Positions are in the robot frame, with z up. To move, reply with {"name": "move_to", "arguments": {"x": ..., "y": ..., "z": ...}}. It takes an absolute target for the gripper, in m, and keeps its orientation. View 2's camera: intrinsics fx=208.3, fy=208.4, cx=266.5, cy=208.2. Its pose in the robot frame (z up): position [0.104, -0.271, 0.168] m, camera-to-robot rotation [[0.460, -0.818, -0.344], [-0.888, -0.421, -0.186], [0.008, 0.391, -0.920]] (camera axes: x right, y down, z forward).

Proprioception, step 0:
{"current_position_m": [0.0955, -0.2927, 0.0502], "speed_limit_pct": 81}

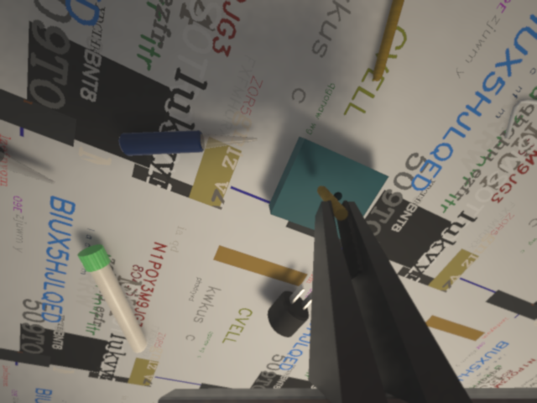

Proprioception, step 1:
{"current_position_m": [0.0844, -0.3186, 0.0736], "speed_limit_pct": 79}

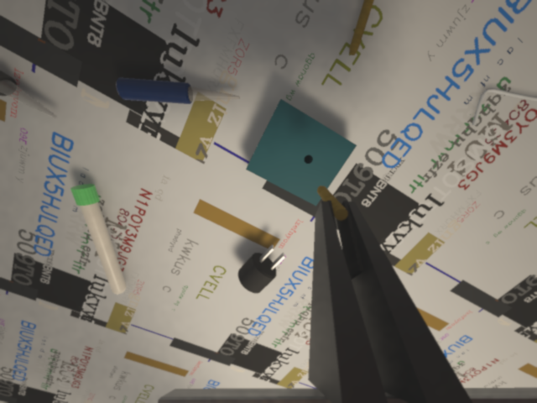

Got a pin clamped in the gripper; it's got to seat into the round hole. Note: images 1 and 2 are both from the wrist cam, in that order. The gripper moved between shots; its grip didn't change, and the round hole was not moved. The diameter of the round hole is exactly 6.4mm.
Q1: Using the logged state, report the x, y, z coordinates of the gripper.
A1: [0.0844, -0.3186, 0.0736]

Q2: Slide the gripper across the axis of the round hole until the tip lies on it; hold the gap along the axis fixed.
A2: {"name": "move_to", "arguments": {"x": 0.0941, "y": -0.3109, "z": 0.0736}}

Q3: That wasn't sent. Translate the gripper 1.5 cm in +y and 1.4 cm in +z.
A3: {"name": "move_to", "arguments": {"x": 0.0844, "y": -0.3036, "z": 0.0876}}
